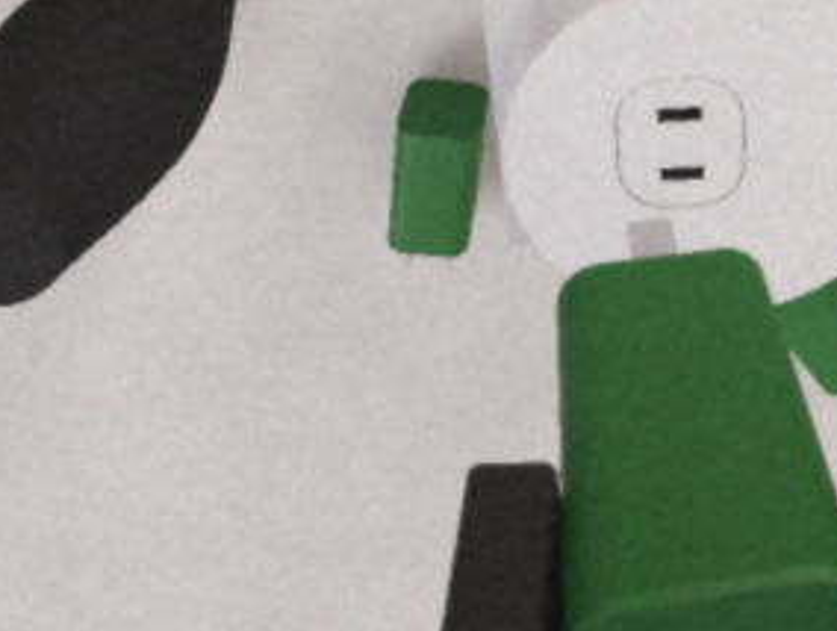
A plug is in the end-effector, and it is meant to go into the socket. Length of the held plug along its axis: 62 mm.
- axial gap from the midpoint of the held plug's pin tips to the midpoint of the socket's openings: 32.3 mm
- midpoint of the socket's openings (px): (680, 144)
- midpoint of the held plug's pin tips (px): (651, 262)

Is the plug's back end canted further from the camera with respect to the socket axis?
no

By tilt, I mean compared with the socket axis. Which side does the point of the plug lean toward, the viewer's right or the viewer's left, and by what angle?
The viewer's left, 5°

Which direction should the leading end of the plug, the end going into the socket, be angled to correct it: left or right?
right

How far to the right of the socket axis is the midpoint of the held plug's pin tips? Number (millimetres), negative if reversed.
-5.6

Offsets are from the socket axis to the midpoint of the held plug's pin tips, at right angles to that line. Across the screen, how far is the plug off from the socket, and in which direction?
5.6 mm to the left
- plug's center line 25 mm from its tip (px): (673, 392)
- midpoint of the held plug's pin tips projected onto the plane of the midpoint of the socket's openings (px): (647, 117)
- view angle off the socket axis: 40°

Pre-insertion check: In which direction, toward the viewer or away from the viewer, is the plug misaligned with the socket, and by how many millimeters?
Toward the viewer, 6.2 mm
